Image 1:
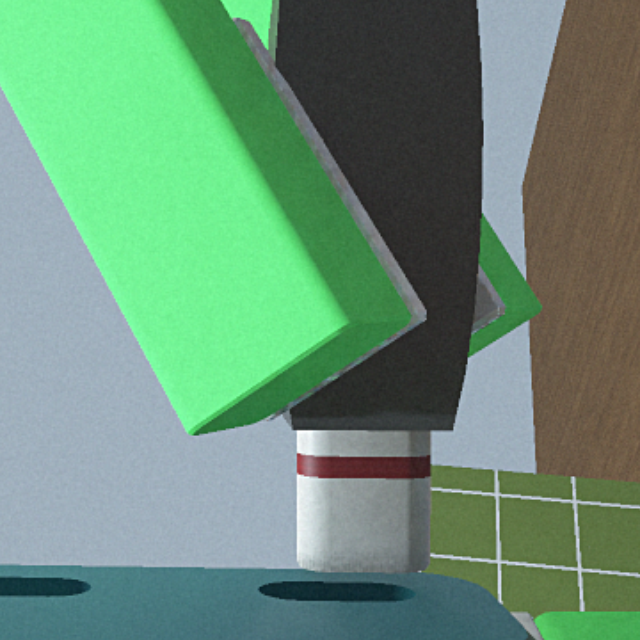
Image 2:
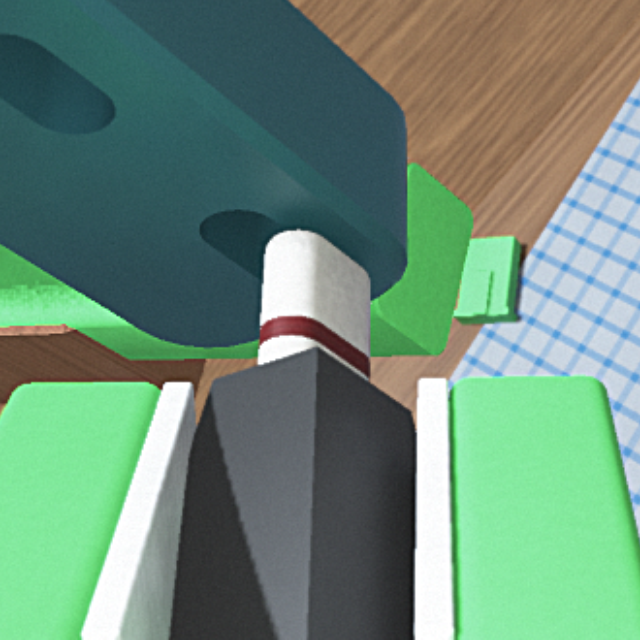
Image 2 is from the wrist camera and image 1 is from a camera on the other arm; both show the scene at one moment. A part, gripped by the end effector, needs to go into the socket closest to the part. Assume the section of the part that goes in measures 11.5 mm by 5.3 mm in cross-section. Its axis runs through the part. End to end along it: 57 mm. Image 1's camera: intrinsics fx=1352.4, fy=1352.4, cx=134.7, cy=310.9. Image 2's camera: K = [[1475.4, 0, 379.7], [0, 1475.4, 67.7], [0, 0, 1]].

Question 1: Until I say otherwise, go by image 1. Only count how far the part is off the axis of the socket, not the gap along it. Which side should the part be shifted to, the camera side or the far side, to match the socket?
The camera side, 4 mm.
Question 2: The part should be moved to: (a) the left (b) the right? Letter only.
a
